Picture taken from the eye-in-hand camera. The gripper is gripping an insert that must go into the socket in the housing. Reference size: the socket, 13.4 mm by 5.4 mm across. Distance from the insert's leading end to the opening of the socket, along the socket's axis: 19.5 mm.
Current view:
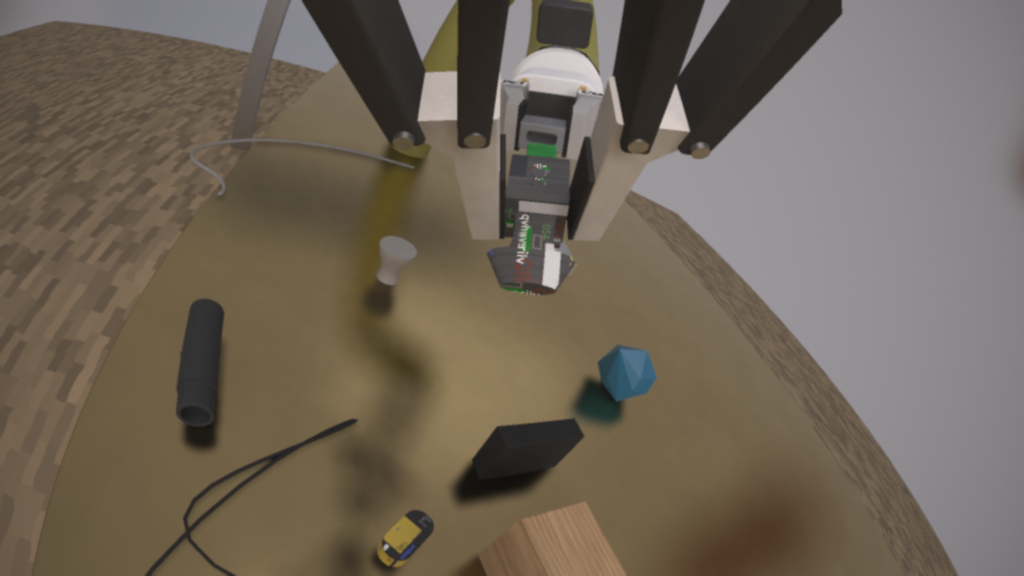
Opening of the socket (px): (541, 138)
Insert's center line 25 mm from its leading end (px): (538, 189)
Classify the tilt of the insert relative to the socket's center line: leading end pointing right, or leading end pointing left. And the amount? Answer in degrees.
1° left
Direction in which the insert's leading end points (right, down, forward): [0.11, -0.82, 0.56]
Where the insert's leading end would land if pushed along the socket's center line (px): (545, 136)
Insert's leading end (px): (542, 147)
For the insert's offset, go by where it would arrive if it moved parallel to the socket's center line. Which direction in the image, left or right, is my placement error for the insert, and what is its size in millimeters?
Right, 1.8 mm
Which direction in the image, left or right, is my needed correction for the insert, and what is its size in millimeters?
Left, 1.8 mm
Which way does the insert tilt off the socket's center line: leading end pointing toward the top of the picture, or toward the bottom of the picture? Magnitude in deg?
21° up
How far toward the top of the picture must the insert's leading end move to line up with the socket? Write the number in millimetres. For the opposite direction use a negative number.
-0.9
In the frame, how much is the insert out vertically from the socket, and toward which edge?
0.9 mm, toward the top edge
